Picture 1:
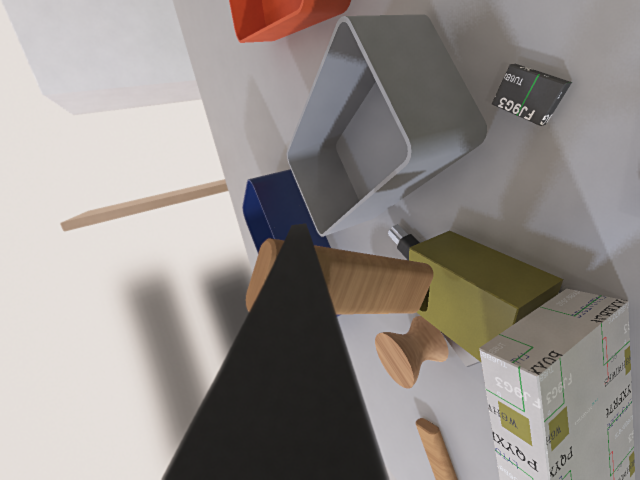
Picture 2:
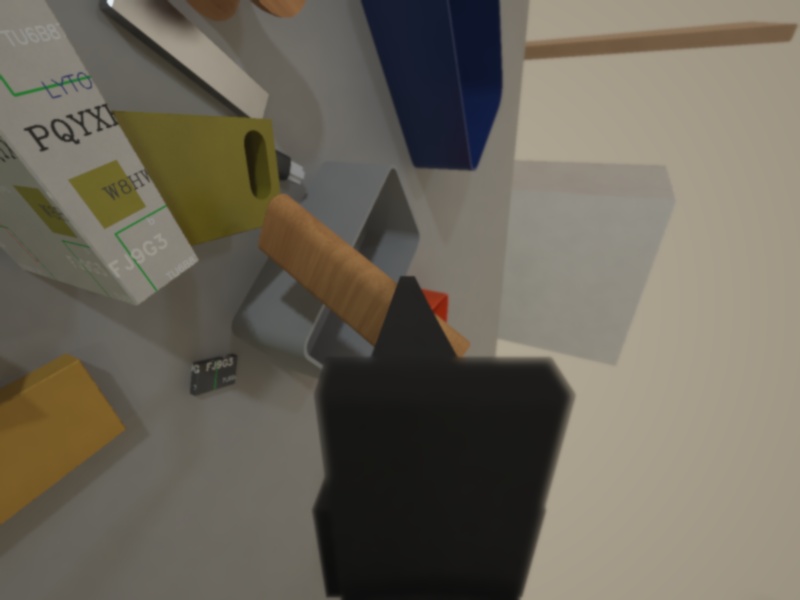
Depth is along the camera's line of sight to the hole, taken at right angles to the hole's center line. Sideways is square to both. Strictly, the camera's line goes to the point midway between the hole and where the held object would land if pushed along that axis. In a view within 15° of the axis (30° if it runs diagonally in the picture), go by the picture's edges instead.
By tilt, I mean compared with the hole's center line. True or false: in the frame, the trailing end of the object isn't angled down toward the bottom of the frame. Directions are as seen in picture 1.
True
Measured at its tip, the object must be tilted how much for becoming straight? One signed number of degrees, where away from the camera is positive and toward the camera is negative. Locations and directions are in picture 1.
-24°
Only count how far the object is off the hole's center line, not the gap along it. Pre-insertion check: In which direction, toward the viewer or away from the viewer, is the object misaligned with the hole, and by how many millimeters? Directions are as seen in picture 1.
Toward the viewer, 26.9 mm
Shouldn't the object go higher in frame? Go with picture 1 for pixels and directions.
No
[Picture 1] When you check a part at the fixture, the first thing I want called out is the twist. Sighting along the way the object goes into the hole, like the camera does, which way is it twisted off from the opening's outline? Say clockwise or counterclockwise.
counterclockwise
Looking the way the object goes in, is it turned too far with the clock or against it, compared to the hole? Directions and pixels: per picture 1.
Against it
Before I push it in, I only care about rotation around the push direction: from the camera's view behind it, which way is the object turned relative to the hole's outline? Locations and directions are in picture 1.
Counterclockwise
